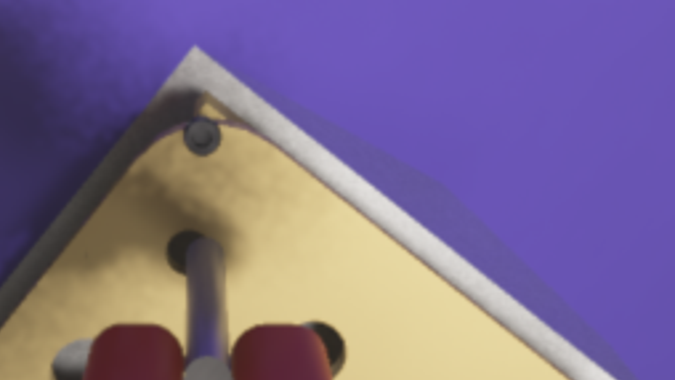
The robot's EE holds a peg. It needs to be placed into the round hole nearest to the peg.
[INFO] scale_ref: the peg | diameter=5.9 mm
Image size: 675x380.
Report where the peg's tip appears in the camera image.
[205, 255]

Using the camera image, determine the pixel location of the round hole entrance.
[188, 253]

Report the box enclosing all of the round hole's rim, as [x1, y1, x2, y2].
[165, 229, 212, 276]

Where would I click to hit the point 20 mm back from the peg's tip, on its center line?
[206, 324]

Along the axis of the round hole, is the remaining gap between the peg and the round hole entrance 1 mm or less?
Yes

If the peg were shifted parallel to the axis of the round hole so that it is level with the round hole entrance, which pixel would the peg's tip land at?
[205, 255]

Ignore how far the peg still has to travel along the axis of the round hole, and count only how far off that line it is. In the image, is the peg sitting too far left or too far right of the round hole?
Right

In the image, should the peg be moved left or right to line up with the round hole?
Left

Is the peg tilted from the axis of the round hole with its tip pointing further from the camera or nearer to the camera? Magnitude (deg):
2.4° nearer

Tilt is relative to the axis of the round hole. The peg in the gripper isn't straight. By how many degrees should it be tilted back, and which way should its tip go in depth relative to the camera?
2.4°, tip away from the camera

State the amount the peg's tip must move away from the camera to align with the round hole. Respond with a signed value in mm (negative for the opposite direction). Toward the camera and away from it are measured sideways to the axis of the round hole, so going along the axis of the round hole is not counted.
-0.3
